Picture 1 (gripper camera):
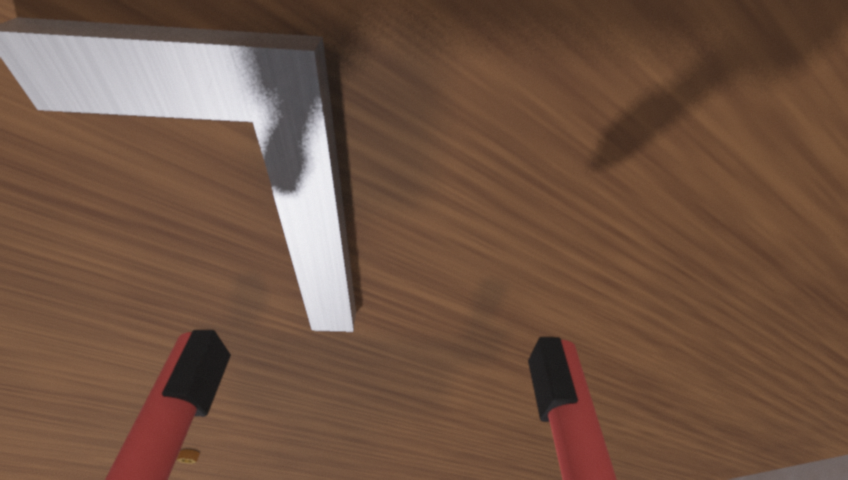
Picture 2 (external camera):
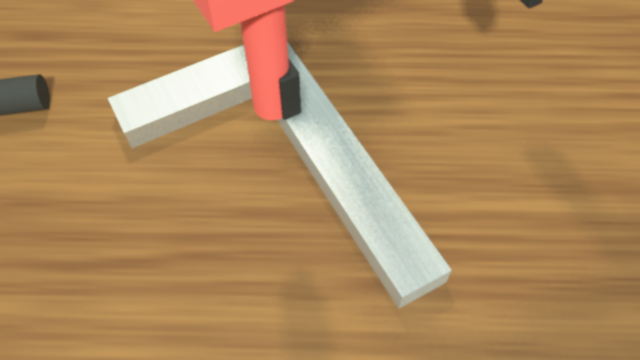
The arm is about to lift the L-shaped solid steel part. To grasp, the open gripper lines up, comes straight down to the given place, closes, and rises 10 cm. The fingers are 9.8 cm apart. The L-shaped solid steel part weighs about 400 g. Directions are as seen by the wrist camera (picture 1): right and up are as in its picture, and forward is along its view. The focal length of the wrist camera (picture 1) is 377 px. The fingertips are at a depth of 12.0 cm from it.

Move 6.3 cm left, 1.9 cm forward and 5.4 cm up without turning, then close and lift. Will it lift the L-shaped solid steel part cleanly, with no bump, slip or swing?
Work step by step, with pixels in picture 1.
Open fingertips: (79, 181) and (348, 189)
Their height above the table: 0.6 cm
Way in: clear.
The fingers overlap it by 0.6 cm from their tips.
Width at the pads: 2.1 cm
Once gripped, the pads press on it head-on.
Weight: about 400 g
Center of mass: (272, 188), 1.3 cm horizontally from the middle of where it's gripped
The pads can hold that.
Answer: Yes.
